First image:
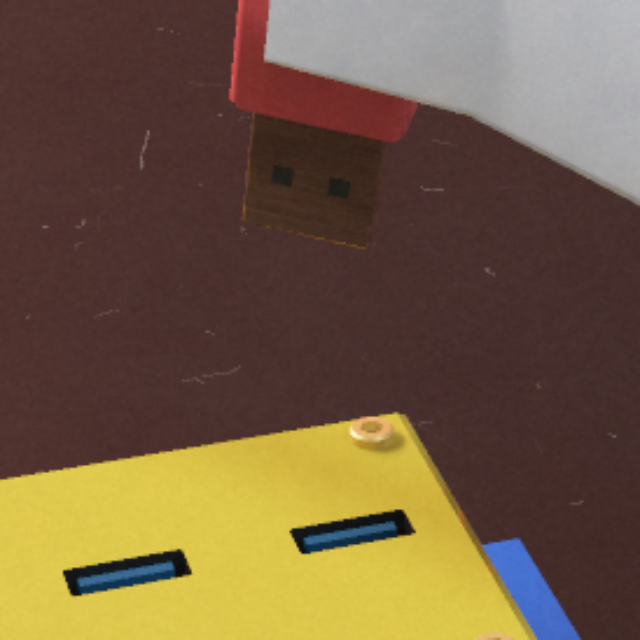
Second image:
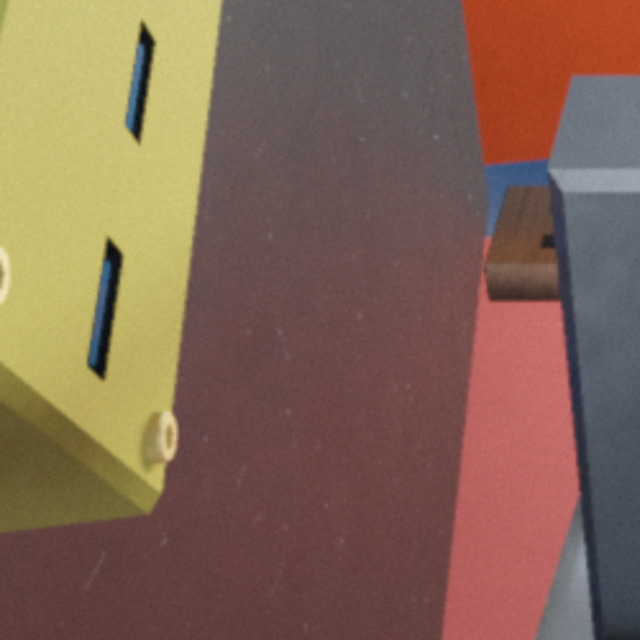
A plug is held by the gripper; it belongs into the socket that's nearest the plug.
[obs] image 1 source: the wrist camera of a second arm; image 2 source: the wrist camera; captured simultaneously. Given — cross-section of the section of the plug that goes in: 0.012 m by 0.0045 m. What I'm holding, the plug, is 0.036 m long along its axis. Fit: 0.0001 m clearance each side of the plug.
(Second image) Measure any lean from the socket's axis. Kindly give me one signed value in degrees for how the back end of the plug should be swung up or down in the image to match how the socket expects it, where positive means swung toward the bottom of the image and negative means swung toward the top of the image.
-6°
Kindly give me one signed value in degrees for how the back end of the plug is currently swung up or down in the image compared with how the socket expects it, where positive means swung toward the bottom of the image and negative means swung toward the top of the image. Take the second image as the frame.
+6°
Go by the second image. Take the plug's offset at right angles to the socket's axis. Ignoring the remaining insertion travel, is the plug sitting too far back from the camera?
Yes.
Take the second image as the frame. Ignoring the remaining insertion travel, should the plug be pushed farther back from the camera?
No.
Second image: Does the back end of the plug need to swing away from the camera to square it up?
Yes
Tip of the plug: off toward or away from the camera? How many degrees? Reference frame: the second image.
Away, 6°
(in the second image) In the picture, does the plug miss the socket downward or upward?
It misses upward in the picture.
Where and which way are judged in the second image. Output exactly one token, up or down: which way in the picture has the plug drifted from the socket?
up
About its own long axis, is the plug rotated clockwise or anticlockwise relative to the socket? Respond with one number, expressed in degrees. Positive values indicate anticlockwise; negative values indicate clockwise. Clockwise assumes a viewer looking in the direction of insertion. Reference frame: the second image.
-28
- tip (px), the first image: [309, 226]
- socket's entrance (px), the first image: [352, 531]
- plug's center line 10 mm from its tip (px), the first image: [320, 128]
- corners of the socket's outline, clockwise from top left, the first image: [288, 529], [402, 508], [416, 533], [301, 554]
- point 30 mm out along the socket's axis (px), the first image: [344, 271]
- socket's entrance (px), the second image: [105, 307]
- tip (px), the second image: [497, 241]
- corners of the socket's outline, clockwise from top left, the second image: [106, 233], [124, 254], [104, 383], [85, 366]
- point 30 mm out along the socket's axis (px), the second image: [445, 271]
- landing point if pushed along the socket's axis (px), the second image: [115, 281]
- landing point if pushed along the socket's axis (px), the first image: [321, 530]
